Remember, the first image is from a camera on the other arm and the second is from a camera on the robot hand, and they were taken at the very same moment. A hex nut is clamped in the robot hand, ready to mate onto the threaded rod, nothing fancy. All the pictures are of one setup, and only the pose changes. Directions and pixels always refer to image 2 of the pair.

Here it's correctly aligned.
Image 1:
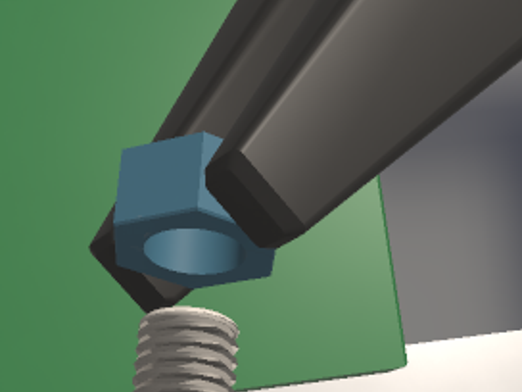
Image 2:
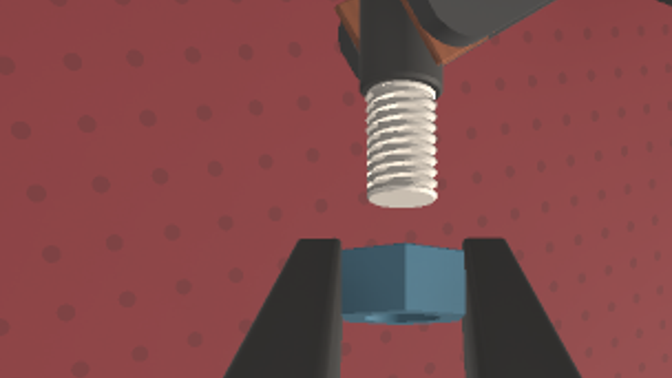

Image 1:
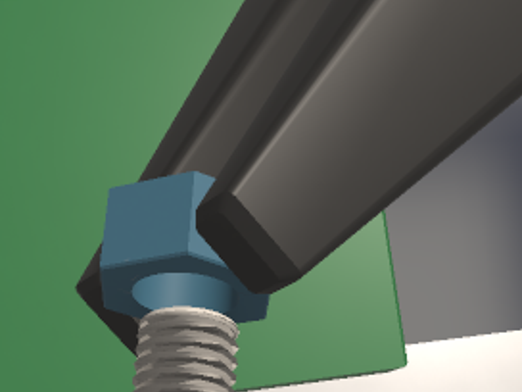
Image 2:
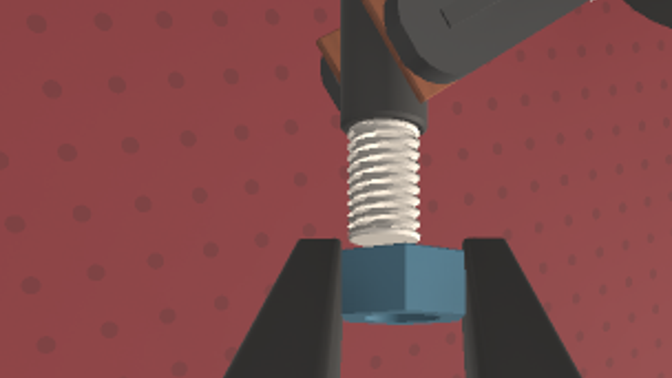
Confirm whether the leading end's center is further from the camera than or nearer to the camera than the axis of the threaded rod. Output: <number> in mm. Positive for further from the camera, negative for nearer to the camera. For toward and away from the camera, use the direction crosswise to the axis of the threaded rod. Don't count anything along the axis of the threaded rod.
2.5
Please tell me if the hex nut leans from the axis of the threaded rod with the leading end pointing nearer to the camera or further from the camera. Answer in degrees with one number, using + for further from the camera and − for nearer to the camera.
0
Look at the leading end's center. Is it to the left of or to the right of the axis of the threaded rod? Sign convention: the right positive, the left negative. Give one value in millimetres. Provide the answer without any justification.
2.9
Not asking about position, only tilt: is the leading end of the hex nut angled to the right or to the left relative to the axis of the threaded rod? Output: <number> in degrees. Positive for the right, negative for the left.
0

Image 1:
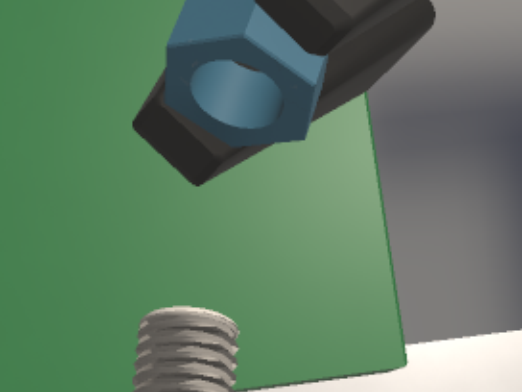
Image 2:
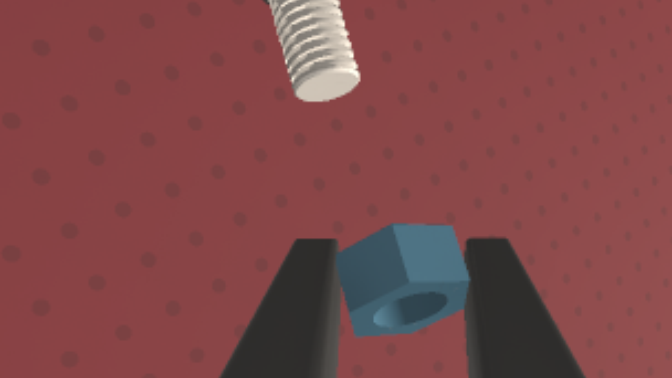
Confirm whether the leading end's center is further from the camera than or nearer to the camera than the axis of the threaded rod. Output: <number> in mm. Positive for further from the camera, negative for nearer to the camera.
-2.2
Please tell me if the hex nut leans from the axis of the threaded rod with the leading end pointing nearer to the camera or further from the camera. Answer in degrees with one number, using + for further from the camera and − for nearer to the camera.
15
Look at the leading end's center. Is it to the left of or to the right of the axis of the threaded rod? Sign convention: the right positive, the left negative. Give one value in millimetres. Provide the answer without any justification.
3.4
